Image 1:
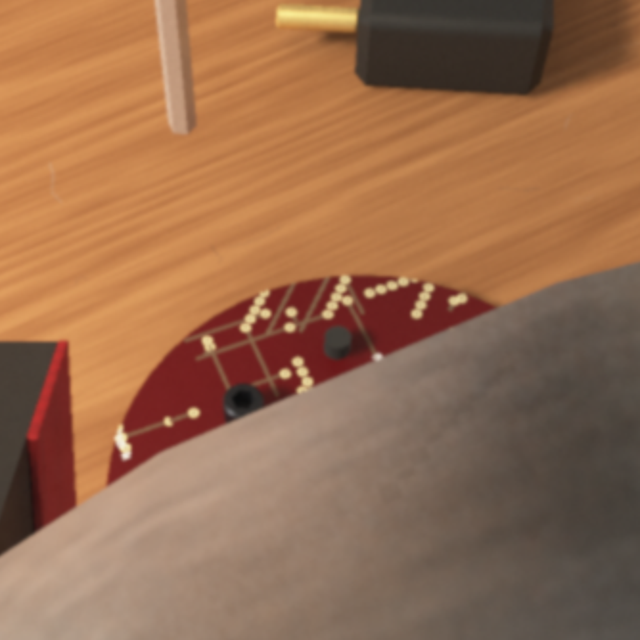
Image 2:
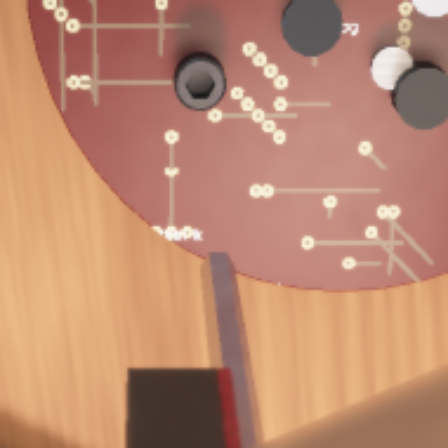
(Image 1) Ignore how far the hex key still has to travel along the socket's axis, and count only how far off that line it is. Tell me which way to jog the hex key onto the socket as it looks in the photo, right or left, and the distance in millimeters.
Right, 5.3 millimeters
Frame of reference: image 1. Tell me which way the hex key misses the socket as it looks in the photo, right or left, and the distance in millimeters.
Left, 5.3 millimeters
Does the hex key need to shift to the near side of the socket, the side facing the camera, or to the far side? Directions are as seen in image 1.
far
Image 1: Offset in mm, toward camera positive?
1.5 mm
